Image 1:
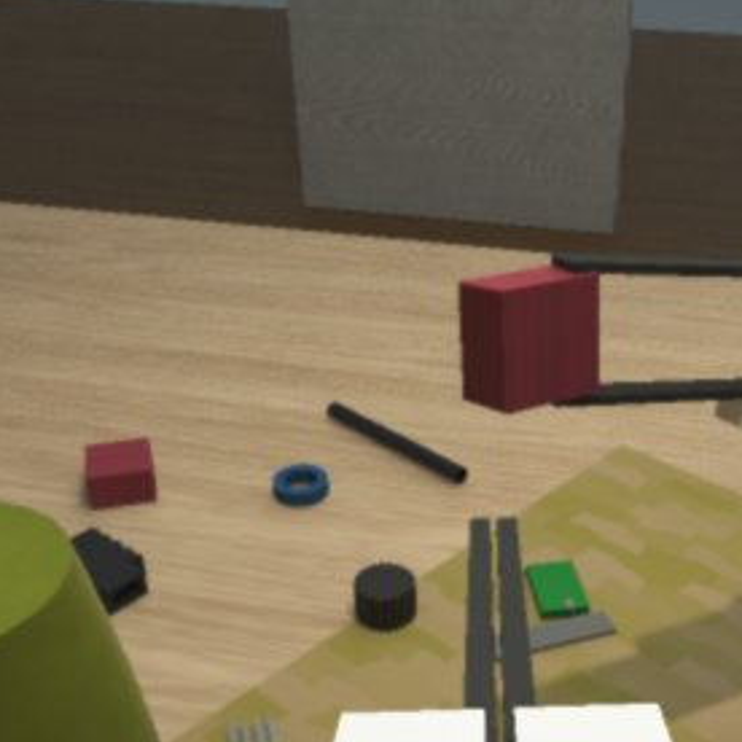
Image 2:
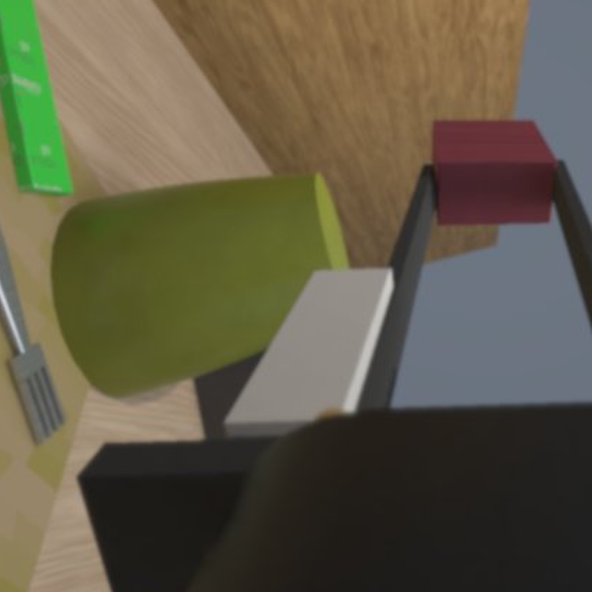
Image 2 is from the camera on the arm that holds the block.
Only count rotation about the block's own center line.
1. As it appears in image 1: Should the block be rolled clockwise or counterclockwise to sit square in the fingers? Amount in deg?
5° clockwise

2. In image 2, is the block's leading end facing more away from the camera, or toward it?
Away
